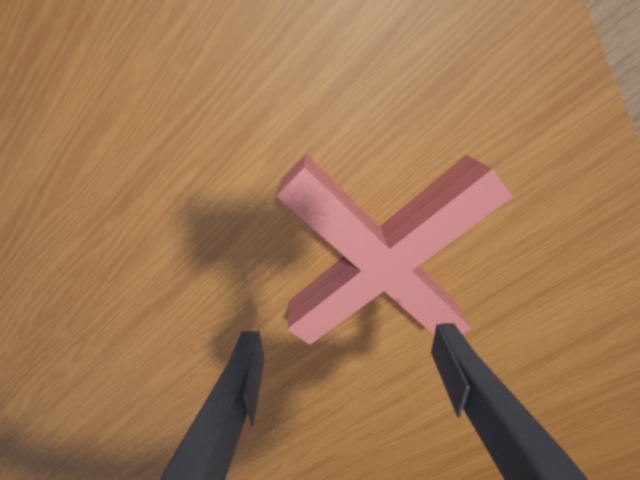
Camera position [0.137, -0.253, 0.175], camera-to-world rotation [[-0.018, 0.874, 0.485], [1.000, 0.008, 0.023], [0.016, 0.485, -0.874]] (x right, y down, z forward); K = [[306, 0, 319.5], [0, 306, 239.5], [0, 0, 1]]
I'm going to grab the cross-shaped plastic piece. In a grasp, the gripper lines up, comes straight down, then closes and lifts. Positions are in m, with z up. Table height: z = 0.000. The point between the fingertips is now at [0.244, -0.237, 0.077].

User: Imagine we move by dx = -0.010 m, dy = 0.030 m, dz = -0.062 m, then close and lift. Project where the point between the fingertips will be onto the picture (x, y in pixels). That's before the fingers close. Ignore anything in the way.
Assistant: [388, 252]

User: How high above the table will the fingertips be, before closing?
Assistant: 0.015 m

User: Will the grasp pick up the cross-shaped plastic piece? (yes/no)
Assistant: yes
